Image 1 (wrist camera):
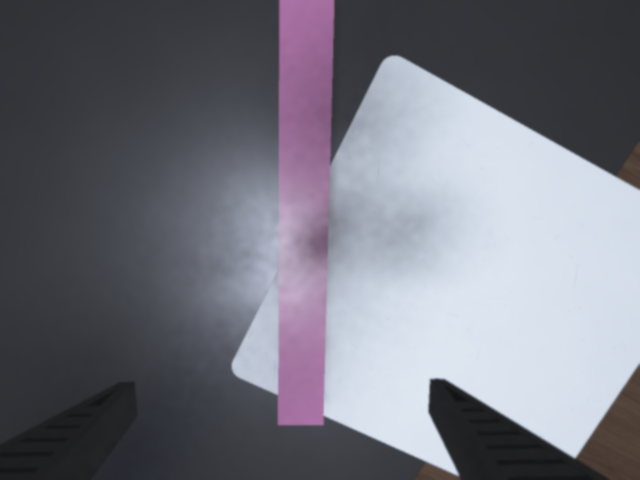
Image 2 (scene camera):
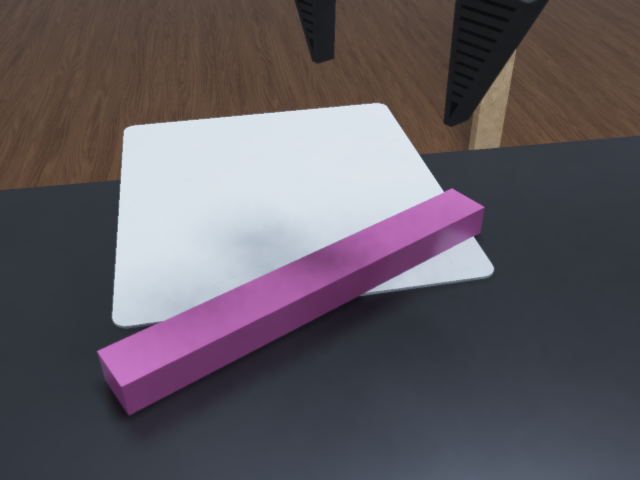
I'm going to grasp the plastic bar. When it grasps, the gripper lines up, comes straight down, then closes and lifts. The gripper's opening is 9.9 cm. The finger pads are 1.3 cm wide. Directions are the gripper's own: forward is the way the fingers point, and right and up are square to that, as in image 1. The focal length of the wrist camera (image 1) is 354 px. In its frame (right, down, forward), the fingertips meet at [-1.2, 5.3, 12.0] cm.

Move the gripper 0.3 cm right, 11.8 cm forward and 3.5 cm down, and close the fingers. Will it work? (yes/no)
yes
